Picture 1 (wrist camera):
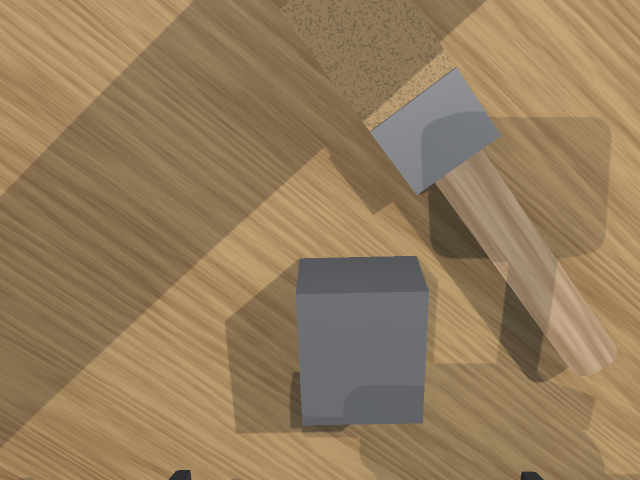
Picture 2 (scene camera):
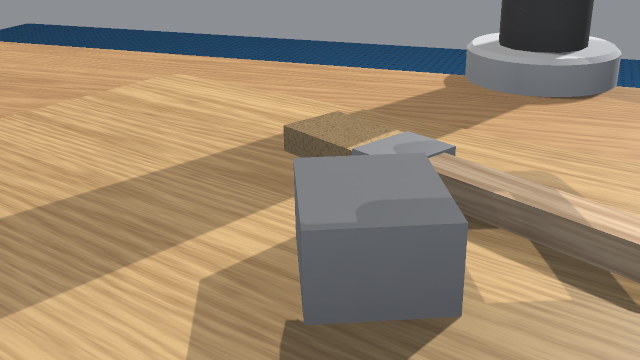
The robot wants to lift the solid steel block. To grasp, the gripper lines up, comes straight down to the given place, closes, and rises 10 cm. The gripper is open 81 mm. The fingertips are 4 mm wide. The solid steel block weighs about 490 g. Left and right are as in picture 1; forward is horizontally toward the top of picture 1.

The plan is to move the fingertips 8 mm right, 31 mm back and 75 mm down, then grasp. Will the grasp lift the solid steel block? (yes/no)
yes
